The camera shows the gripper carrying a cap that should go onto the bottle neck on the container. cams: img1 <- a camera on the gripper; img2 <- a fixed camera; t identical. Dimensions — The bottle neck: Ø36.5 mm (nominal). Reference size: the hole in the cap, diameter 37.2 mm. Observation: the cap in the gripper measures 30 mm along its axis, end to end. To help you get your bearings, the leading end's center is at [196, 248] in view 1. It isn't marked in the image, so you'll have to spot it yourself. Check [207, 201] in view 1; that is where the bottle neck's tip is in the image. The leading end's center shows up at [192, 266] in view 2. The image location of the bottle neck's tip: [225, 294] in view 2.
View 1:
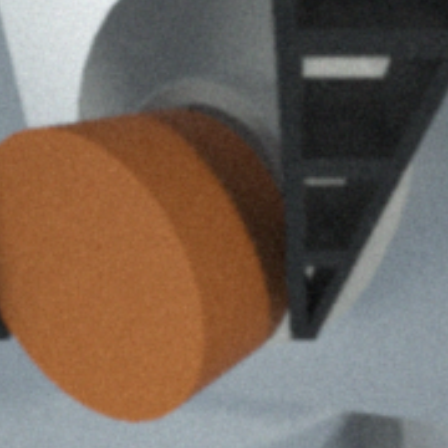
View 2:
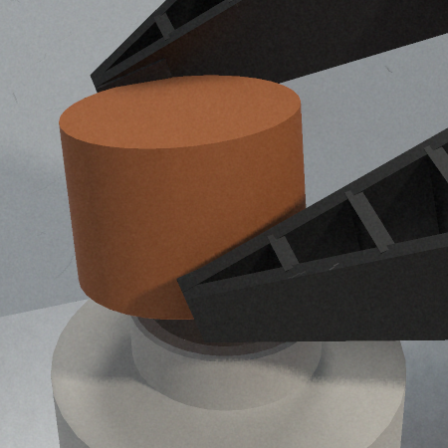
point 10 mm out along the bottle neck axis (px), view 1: [187, 214]
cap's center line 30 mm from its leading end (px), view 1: [88, 294]
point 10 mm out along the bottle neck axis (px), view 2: [224, 250]
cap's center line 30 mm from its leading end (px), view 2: [179, 110]
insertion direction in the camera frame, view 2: [0.05, 0.84, 0.53]
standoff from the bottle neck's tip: 7.8 mm
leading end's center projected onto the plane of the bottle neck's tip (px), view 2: [194, 300]
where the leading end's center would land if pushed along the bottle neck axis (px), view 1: [210, 237]

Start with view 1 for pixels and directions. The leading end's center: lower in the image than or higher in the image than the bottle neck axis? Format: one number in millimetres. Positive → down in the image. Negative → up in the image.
+6.1

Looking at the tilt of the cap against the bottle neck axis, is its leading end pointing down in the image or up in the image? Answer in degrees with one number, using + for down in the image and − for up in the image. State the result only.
+1

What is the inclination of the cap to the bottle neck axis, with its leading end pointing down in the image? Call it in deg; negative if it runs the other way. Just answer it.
+1

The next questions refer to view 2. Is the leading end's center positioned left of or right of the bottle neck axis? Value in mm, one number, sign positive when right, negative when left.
-5.8
